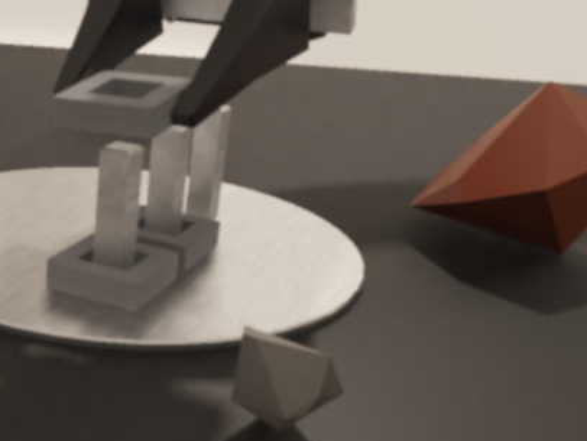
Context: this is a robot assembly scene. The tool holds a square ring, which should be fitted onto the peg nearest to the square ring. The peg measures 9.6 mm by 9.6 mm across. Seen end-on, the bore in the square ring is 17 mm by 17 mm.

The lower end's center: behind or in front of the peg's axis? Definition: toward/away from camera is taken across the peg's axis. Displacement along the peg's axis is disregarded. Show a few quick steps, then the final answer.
Lower end at [126, 118], peg at [122, 145]
Gap along the axis ≈ 7.5 mm
Pushed straight on, it lands at [124, 143]
Its miss has a component of 2.6 px away from the viewer
Scale that way ≈ 0.84 px/mm
Offset = 2.6 / 0.84 = 3.1 mm
Answer: behind

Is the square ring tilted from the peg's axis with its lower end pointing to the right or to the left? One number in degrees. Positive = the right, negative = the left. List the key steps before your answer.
Lower end at [126, 118]
10 mm back along its center line: [126, 83]
If it were straight, that would be at [129, 83]
The difference has a component of 2.9 px to the left
At about 3.5 px/mm, that's 2.9 / 3.5 = 0.8 mm
Its back end leans asin(0.8 / 10) = 5° that way, so its lower end points to the right
Answer: 5

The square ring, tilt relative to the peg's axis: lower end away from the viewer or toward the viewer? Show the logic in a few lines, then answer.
If it were straight, the square ring would be seen about 78° from end-on
It's seen about 73° from end-on
Its back end leans 78 - 73 = 5° toward the viewer, so its lower end points away from the viewer
Answer: away

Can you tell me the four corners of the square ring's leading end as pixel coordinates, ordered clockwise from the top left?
[53, 127], [104, 98], [196, 109], [152, 140]

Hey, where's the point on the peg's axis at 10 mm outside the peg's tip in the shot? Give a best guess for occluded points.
[124, 111]

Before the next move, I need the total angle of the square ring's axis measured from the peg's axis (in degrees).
7°
